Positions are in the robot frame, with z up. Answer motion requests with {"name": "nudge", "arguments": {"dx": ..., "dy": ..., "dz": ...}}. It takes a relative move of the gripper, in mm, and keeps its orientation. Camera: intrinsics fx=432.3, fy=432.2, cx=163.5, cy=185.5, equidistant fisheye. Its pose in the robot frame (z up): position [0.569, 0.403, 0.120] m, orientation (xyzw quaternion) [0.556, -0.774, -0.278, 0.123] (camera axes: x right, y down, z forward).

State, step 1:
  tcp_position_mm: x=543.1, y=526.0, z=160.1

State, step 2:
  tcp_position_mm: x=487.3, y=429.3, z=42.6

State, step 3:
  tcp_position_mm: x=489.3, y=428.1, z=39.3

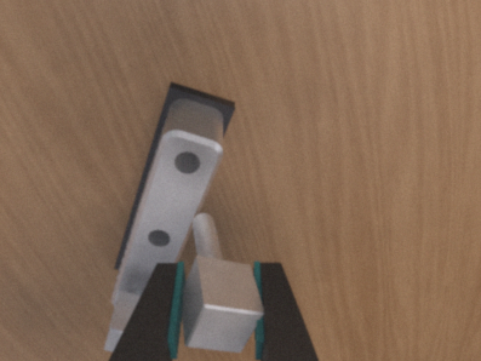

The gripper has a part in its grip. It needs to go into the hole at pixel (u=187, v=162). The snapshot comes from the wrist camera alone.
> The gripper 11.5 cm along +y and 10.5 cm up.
{"name": "nudge", "arguments": {"dx": 0.0, "dy": 115.0, "dz": 105.0}}
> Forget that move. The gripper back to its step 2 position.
{"name": "nudge", "arguments": {"dx": -2.0, "dy": 1.2, "dz": 3.3}}
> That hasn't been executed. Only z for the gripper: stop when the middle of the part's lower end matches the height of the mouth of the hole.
{"name": "nudge", "arguments": {"dx": 0.0, "dy": 0.0, "dz": -2.1}}
